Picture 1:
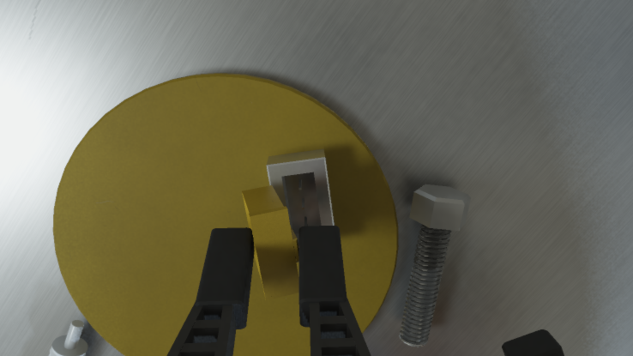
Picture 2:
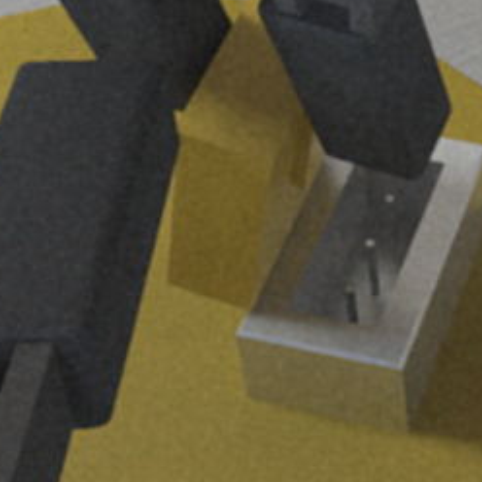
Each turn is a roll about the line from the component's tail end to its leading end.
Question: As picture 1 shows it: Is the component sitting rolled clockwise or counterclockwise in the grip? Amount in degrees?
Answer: Counterclockwise, 7 deg
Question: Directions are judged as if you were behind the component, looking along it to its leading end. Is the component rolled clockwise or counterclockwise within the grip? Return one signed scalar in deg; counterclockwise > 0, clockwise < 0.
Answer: +7
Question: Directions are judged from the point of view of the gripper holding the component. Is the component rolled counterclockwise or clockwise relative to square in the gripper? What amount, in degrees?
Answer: Counterclockwise, 7 deg
